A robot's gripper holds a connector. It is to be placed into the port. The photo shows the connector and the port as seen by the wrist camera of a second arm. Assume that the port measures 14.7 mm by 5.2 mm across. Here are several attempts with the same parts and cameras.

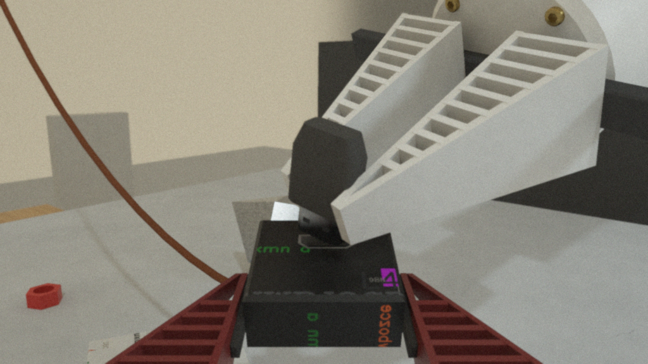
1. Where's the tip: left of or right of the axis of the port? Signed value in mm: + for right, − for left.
-2.3
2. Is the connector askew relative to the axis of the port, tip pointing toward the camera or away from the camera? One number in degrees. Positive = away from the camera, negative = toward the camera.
0
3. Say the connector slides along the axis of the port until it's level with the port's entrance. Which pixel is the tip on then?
[319, 243]

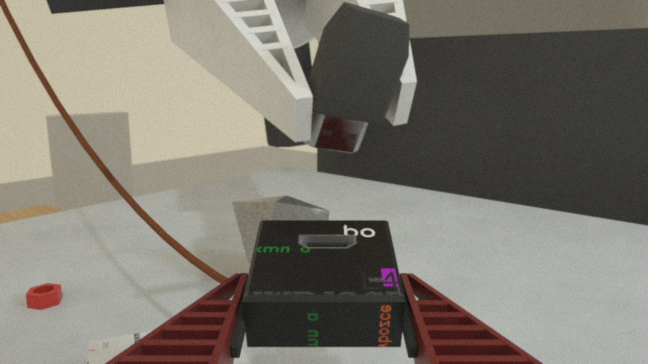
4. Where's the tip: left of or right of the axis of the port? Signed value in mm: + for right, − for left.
0.7
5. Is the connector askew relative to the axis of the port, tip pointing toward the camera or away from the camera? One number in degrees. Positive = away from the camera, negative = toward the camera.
-1
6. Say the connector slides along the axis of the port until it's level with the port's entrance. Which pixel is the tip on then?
[329, 253]

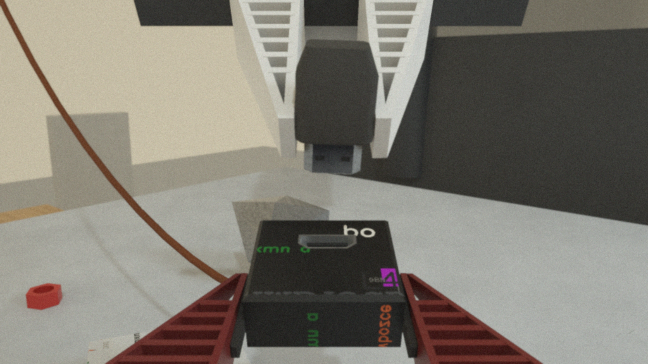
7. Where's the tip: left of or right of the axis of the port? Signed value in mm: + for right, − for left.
1.0
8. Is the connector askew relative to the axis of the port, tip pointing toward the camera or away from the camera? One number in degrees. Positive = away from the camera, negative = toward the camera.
2
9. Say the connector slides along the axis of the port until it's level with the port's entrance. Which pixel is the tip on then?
[331, 244]

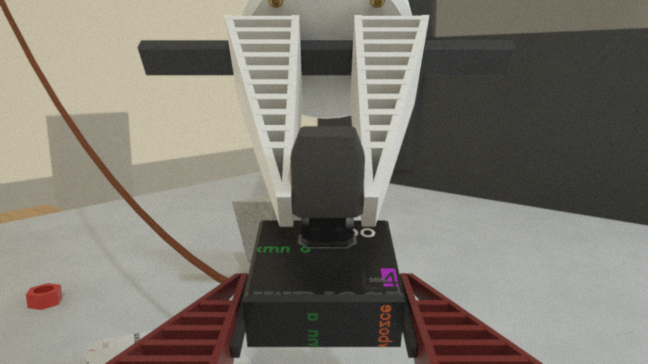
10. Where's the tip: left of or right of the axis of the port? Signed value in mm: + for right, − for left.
0.0
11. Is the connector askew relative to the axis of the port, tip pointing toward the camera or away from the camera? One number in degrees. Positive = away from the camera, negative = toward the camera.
0
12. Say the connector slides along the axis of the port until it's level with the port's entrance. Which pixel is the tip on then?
[327, 241]

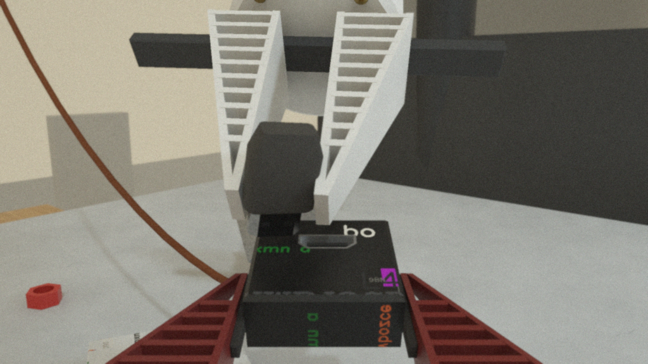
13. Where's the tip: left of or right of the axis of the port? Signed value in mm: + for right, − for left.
-14.7
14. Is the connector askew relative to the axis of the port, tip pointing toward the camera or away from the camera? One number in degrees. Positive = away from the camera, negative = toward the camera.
2
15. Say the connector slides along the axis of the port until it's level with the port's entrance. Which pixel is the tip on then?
[273, 240]

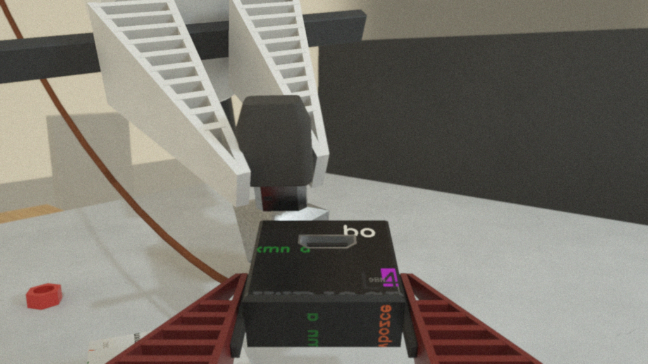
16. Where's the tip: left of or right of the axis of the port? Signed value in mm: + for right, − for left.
-12.3
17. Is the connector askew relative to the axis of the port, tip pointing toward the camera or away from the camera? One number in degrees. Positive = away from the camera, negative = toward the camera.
0
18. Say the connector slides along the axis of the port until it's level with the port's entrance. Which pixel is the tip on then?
[282, 230]
